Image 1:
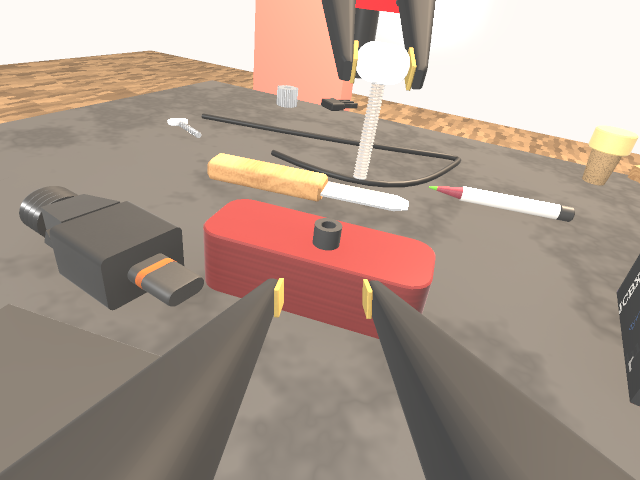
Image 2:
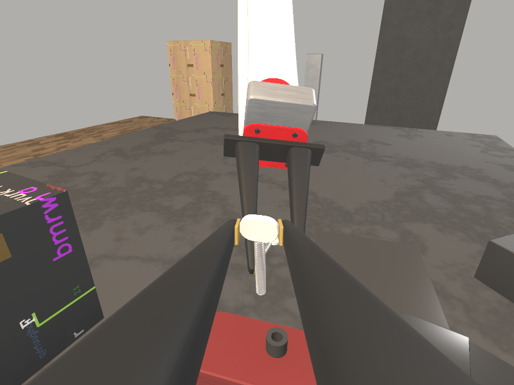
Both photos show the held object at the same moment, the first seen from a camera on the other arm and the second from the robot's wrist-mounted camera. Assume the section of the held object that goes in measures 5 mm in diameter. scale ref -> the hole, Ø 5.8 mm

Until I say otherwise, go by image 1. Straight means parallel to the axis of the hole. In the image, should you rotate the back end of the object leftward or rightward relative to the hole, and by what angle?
Leftward, 2°
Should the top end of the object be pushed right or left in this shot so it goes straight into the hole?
Left.
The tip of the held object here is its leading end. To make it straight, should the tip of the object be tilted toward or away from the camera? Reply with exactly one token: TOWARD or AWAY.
AWAY
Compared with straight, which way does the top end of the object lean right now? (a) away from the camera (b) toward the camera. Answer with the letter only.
a
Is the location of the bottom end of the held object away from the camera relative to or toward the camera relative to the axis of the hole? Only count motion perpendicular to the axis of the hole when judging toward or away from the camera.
toward
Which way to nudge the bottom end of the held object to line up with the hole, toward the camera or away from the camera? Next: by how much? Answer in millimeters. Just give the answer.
away, 5.2 mm
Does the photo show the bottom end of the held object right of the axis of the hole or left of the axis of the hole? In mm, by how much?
right, 8.9 mm
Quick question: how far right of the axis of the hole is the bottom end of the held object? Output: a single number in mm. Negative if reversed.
8.9
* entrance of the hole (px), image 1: (328, 224)
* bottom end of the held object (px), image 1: (359, 177)
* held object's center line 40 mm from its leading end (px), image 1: (383, 57)
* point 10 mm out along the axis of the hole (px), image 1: (331, 202)
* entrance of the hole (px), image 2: (277, 336)
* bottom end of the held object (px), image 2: (261, 291)
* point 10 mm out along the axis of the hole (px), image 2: (277, 322)
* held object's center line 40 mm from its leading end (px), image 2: (259, 225)
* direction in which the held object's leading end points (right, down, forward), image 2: [0.03, 0.87, 0.49]
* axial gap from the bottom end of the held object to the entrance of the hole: 23.8 mm
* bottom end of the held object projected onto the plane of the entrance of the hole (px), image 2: (260, 326)
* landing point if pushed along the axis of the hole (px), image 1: (349, 234)
